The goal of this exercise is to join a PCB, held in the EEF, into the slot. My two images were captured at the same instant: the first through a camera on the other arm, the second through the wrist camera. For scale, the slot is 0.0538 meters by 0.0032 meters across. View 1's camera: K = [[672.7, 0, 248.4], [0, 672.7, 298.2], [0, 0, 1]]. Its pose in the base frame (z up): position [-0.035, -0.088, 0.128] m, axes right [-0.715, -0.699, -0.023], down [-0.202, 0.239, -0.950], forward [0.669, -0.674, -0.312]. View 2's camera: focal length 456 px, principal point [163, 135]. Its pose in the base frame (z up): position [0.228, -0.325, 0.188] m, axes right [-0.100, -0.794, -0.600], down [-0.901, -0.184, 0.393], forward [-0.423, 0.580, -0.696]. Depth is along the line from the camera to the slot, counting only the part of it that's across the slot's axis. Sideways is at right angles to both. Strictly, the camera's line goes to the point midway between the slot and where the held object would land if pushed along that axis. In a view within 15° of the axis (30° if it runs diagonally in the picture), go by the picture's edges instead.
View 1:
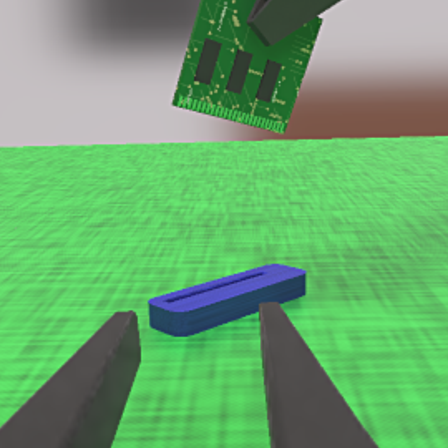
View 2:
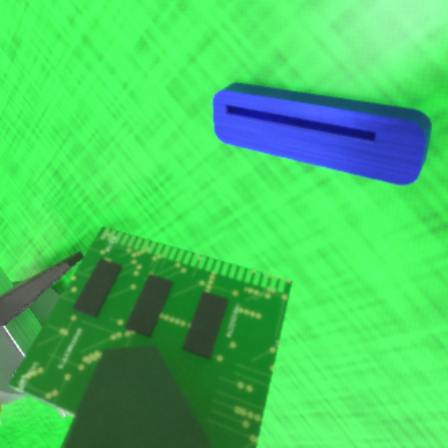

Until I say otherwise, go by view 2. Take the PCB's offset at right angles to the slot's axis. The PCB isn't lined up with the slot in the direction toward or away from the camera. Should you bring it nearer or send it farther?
Nearer
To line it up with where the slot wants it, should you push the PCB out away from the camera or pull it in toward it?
Pull in
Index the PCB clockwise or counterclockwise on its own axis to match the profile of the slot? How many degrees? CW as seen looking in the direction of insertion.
8° counterclockwise
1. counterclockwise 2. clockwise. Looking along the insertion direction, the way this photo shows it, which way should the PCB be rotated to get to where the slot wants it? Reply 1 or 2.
1
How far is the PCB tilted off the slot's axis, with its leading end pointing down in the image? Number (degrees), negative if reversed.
-19
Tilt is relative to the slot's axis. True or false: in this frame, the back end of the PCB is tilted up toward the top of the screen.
False
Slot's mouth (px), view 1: [218, 285]
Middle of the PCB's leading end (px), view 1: [231, 120]
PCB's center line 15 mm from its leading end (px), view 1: [244, 80]
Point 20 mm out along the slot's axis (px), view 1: [216, 238]
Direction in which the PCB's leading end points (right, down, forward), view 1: [-0.31, 0.89, 0.33]
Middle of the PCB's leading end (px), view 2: [190, 252]
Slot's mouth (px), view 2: [293, 122]
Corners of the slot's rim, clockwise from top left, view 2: [226, 105], [374, 133], [373, 142], [226, 113]
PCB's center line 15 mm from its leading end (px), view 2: [169, 304]
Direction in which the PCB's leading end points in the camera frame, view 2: [0.37, -0.65, 0.67]
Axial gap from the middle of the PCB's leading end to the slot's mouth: 66.0 mm
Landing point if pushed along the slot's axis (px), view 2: [292, 148]
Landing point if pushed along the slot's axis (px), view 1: [236, 290]
